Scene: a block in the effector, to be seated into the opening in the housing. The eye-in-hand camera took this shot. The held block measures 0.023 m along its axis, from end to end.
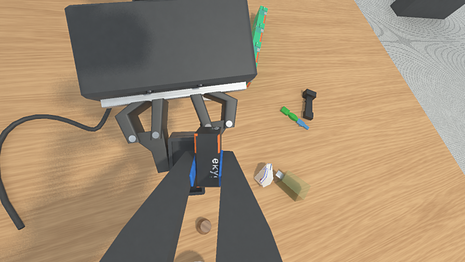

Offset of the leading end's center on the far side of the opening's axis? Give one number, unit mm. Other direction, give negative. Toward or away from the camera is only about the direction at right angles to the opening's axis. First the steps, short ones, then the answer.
Leading end at (211, 150), opening at (187, 167)
Gap along the axis ≈ 1.6 mm
Pushed straight in, it lands at (210, 149)
Its miss has a component of 15.9 px to the near side
Scale that way ≈ 1.38 px/mm
Offset = 15.9 / 1.38 = 11.5 mm
Final answer: -11.5
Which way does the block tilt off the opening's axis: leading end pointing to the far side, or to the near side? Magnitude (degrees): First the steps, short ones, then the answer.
If it were straight, the block would be seen about 16° from end-on
It's seen about 18° from end-on
Its rear end leans 18 - 16 = 2° to the far side, so its leading end points to the near side
Final answer: Near side, 2°
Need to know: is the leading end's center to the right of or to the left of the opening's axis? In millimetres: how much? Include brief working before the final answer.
Leading end at (211, 150), opening at (187, 167)
Gap along the axis ≈ 1.6 mm
Pushed straight in, it lands at (210, 149)
Its miss has a component of 24.8 px right
Scale that way ≈ 1.46 px/mm
Offset = 24.8 / 1.46 = 17.0 mm
Final answer: Right, 17.0 mm
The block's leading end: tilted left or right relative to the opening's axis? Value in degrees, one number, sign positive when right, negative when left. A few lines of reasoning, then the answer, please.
Leading end at (211, 150)
20 mm back along its center line: (207, 160)
If it were straight, that would be at (213, 159)
The difference has a component of 5.6 px left
At about 1.68 px/mm, that's 5.6 / 1.68 = 3.3 mm
Its rear end leans asin(3.3 / 20) = 9° that way, so its leading end points right
Final answer: 9
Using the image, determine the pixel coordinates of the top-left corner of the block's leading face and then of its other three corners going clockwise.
(201, 127), (220, 127), (220, 171), (202, 171)
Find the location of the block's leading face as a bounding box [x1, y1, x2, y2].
[201, 127, 220, 171]
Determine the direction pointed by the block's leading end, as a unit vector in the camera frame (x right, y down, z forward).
[0.00, -0.21, 0.98]
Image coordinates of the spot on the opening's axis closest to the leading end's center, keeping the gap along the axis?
(187, 168)
